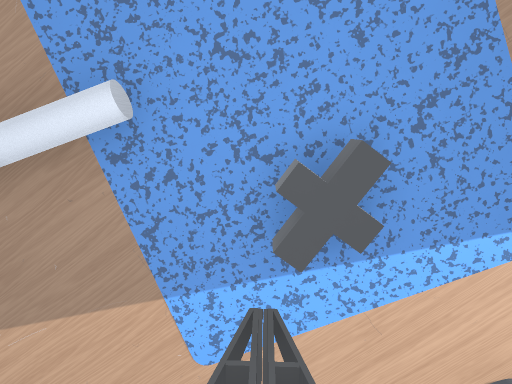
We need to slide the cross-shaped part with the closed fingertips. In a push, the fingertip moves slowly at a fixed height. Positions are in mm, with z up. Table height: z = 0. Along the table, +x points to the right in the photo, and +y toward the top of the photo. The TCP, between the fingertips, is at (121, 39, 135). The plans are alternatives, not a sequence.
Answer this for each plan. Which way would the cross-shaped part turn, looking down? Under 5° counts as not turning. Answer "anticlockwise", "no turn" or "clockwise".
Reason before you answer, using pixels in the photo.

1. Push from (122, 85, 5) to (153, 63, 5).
Center of mass: (326, 204)
Path: (267, 159) to (308, 190)
The line of the push goes through the center of mass.
That leaves almost no lever to turn it.
Answer: no turn

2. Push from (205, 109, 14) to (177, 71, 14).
Center of mass: (326, 204)
Path: (389, 126) to (346, 180)
Looking along the push, its line passes 1 mm left of the center of mass.
That leaves almost no lever to turn it.
Answer: no turn

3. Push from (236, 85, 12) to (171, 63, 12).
Center of mass: (326, 204)
Path: (432, 161) to (336, 191)
Looking along the push, its line passes 6 mm right of the center of mass.
Pushing on the right turns it counterclockwise.
Answer: anticlockwise
